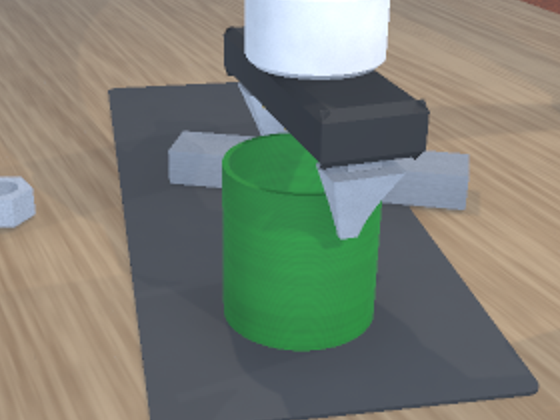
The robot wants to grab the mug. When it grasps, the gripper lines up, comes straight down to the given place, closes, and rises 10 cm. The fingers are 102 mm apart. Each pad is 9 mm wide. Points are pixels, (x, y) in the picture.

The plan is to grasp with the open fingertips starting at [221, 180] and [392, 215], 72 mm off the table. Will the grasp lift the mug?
Yes
